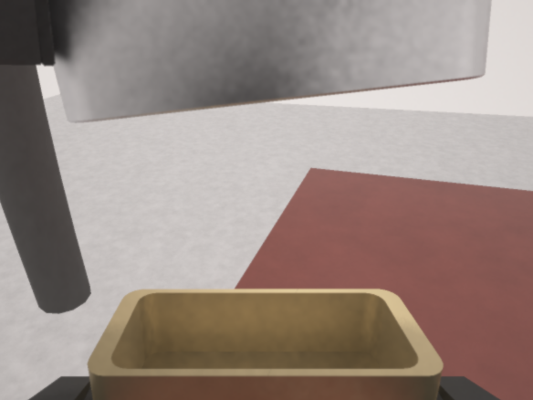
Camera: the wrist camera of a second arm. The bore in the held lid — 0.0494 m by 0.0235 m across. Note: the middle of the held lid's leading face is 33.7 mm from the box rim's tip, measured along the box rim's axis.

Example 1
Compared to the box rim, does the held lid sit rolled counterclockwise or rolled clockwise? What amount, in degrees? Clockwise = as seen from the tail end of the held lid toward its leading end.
clockwise, 1 degree
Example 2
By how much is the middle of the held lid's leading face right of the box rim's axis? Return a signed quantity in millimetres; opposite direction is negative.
0.3
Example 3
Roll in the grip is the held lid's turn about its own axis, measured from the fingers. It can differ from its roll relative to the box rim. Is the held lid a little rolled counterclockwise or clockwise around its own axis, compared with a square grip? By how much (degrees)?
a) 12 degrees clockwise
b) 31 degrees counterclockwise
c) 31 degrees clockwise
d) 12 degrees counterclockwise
c
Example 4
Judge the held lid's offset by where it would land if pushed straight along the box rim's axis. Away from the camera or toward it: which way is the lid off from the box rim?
away
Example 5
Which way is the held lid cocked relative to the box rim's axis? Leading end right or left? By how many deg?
right, 6 degrees
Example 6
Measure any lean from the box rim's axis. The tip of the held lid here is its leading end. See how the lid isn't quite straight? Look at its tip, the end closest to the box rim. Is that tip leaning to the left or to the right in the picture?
Right
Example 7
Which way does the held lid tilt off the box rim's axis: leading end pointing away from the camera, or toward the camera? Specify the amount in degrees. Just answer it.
away, 1 degree
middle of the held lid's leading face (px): [268, 95]
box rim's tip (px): [262, 325]
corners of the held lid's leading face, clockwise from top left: [51, 126], [121, 107], [416, 74], [505, 75]
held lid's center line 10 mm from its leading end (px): [261, 20]
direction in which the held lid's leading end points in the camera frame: [0.11, 0.93, 0.34]
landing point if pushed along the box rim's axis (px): [264, 296]
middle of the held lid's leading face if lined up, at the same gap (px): [266, 98]
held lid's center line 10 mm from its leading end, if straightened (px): [269, 19]
